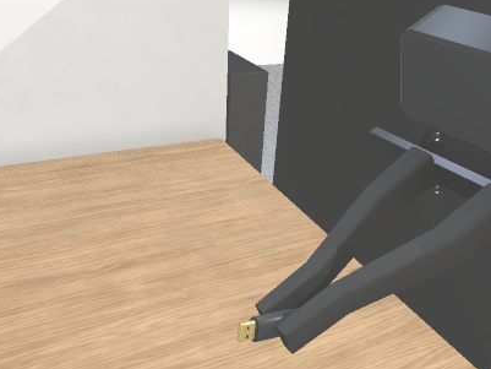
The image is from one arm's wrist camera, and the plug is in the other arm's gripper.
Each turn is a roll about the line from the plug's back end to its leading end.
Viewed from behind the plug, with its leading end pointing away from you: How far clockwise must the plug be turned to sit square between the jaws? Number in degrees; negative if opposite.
-15

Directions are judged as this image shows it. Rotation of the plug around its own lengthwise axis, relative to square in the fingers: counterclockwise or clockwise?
counterclockwise

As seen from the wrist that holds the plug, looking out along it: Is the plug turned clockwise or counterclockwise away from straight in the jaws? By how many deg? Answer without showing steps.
clockwise, 15°

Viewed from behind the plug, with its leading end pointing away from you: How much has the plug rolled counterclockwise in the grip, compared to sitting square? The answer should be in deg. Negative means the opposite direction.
-15
